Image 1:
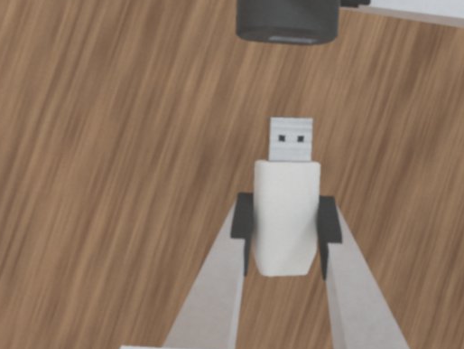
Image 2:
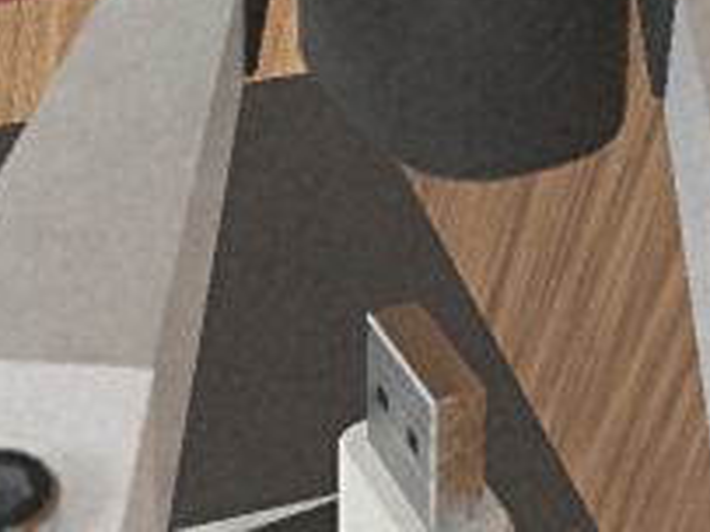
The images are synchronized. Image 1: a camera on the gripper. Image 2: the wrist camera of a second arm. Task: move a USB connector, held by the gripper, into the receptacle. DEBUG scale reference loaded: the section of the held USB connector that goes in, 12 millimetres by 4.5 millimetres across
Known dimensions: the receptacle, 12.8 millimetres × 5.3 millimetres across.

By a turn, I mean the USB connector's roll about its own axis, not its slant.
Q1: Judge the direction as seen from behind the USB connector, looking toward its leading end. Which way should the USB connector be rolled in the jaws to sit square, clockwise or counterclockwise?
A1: counterclockwise

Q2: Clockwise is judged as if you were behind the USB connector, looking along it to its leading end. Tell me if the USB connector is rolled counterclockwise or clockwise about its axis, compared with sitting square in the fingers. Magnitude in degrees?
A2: clockwise, 17 degrees
